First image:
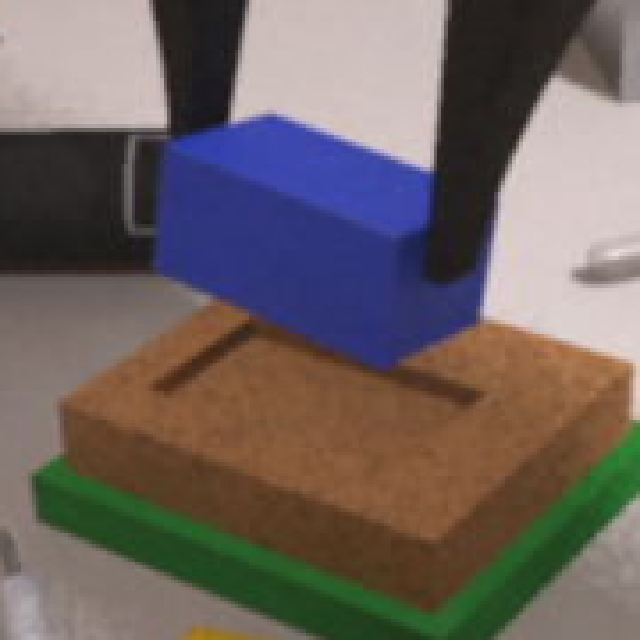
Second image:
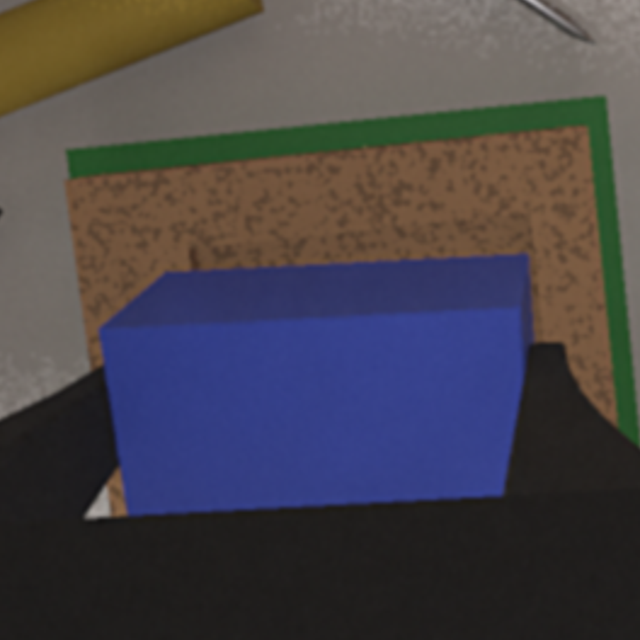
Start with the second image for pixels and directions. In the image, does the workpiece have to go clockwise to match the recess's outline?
No.

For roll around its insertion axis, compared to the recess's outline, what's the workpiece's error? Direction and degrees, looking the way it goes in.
Clockwise 3°

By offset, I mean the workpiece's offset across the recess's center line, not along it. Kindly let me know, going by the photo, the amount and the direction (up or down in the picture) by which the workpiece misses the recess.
Down, 1 mm

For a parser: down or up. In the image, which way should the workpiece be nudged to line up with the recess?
up

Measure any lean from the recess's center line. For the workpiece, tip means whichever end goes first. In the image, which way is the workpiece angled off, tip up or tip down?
Tip up

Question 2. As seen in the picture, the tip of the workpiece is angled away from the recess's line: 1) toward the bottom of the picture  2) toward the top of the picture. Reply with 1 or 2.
2

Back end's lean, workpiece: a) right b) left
b
